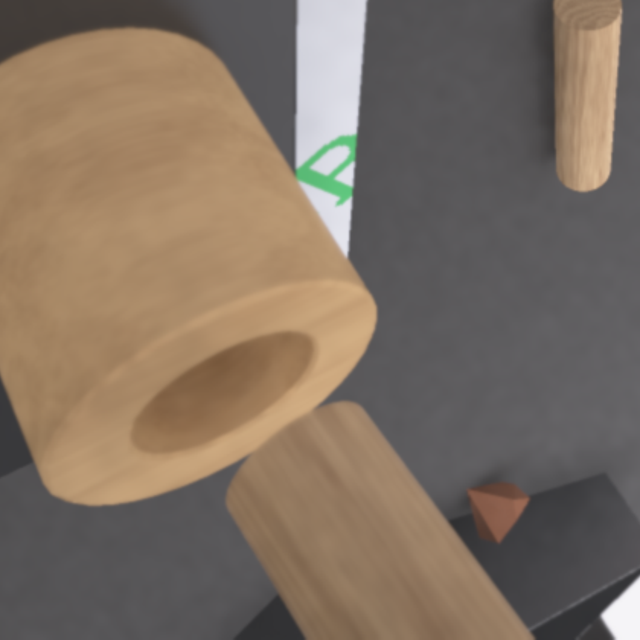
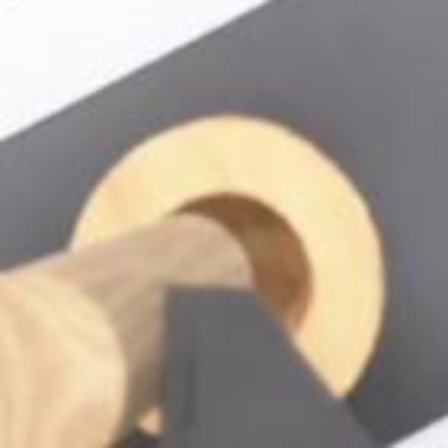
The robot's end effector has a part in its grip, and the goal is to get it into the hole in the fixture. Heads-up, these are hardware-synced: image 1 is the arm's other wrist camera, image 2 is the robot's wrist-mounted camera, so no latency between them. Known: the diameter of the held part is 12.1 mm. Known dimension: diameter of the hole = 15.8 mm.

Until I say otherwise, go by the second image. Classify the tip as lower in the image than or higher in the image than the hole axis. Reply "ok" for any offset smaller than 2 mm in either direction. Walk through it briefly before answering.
Tip at (183, 288), hole at (225, 283)
Gap along the axis ≈ 9.4 mm
Pushed straight in, it lands at (187, 278)
Its miss has a component of 5.2 px toward the top of the picture
Scale that way ≈ 11.65 px/mm
Offset = 5.2 / 11.65 = 0.4 mm
=> ok

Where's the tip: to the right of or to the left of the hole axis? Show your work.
Tip at (183, 288), hole at (225, 283)
Gap along the axis ≈ 9.4 mm
Pushed straight in, it lands at (187, 278)
Its miss has a component of 38.0 px to the left
Scale that way ≈ 11.16 px/mm
Offset = 38.0 / 11.16 = 3.4 mm
=> left

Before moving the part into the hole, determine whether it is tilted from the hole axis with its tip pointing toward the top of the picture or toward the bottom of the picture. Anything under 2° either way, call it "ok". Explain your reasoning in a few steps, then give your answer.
Tip at (183, 288)
50 mm back along its center line: (43, 369)
If it were straight, that would be at (151, 367)
The difference has a component of 3.0 px toward the bottom of the picture
At about 17.47 px/mm, that's 3.0 / 17.47 = 0.2 mm
Its tail end leans asin(0.2 / 50) = 0° that way
=> ok

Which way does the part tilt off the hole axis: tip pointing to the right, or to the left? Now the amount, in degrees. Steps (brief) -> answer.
Tip at (183, 288)
50 mm back along its center line: (43, 369)
If it were straight, that would be at (151, 367)
The difference has a component of 108.8 px to the left
At about 16.57 px/mm, that's 108.8 / 16.57 = 6.6 mm
Its tail end leans asin(6.6 / 50) = 8° that way, so its tip points to the right
=> 8° right
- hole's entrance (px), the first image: (229, 395)
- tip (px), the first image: (299, 458)
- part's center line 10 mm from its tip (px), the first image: (363, 554)
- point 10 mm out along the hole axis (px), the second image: (223, 294)
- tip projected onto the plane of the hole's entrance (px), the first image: (250, 369)

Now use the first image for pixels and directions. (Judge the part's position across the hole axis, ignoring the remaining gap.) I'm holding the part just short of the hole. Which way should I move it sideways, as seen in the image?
Left.

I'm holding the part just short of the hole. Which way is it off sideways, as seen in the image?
Right.
